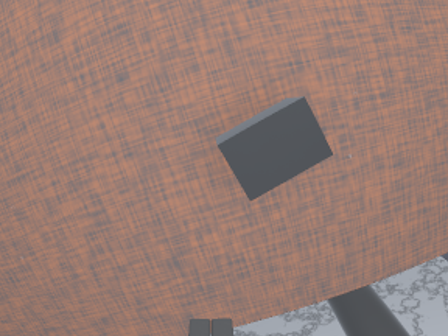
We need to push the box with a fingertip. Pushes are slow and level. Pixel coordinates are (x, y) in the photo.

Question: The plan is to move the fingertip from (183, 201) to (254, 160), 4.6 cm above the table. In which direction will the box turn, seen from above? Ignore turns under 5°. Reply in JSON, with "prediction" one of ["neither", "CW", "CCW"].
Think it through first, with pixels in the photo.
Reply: In the photo, it goes mostly right.
The center of mass is at (270, 144). Projected to the push's height, it's at (276, 148).
The push's line passes through the center of mass.
Pushing right, through the center of mass, slides it with almost no turn.
Answer: {"prediction": "neither"}
